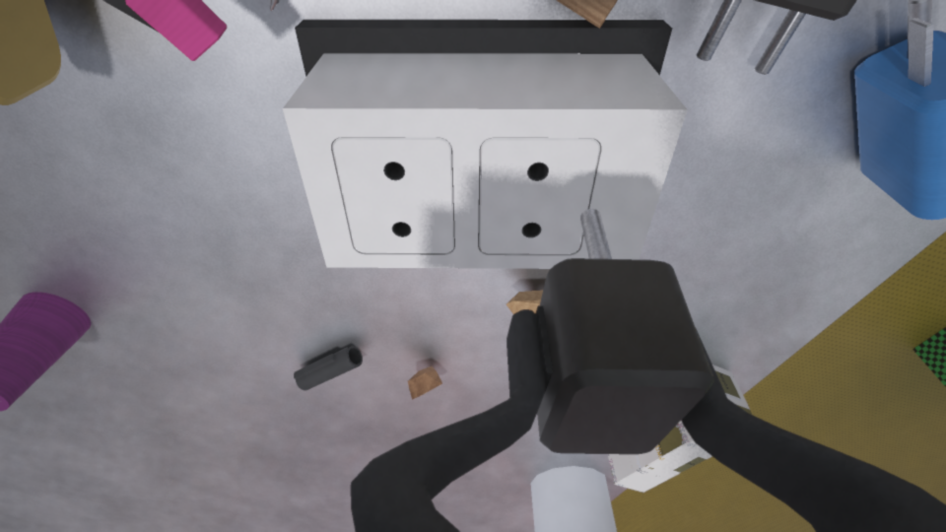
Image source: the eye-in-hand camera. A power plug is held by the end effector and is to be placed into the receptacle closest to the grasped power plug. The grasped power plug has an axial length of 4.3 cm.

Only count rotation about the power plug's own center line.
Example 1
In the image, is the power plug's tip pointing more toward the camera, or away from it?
Away

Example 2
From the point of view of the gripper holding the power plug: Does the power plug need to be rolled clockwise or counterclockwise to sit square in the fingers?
Clockwise
